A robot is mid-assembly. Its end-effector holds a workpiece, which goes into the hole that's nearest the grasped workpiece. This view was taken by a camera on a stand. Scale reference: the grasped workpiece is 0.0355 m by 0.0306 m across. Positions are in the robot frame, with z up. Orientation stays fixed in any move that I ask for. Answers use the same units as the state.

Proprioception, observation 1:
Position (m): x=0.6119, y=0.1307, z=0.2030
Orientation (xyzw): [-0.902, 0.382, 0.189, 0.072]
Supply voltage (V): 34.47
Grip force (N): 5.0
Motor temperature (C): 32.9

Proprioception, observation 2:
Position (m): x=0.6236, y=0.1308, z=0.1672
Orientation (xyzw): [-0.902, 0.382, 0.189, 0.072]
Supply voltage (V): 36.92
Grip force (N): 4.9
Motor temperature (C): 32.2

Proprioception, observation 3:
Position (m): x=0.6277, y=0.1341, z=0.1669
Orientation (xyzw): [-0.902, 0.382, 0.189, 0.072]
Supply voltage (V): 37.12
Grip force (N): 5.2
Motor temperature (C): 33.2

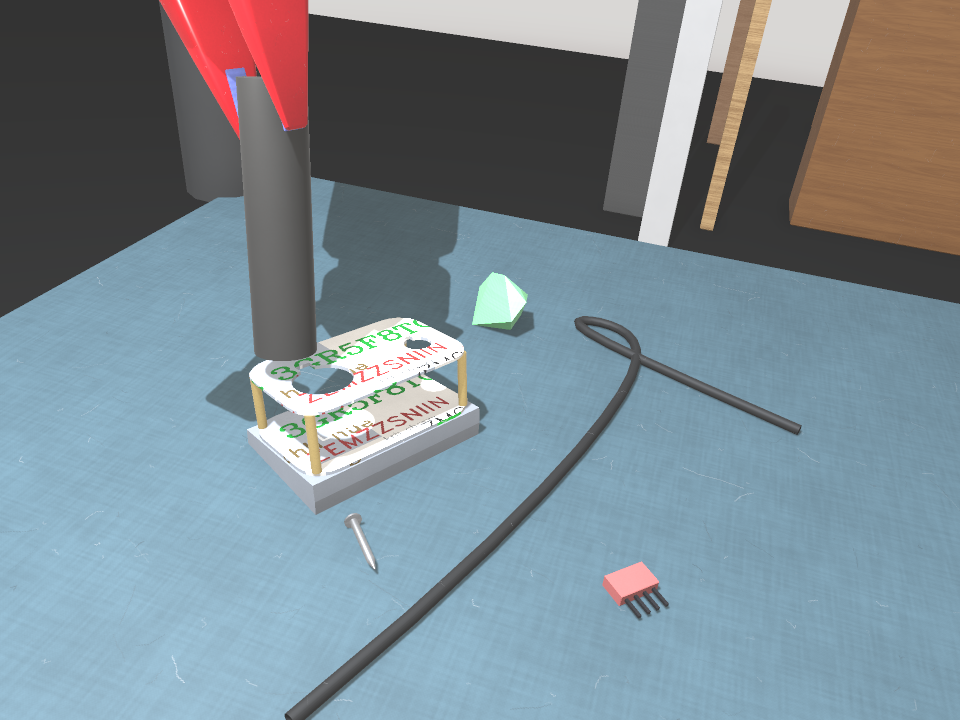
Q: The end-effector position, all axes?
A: x=0.6277, y=0.1341, z=0.1669

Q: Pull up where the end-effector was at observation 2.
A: x=0.6236, y=0.1308, z=0.1672
